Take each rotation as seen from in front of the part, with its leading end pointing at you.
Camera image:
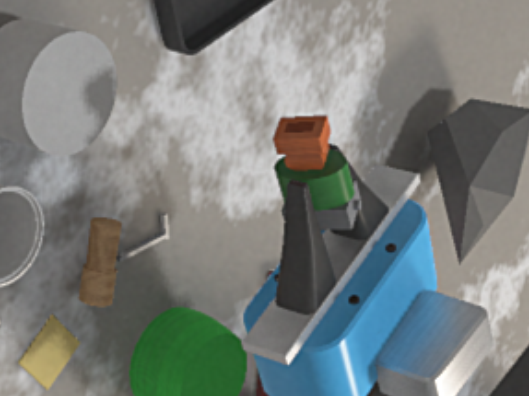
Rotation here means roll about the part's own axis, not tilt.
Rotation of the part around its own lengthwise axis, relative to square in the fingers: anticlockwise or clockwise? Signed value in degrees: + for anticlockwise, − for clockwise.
18.0
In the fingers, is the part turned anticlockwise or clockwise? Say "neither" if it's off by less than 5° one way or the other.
Anticlockwise
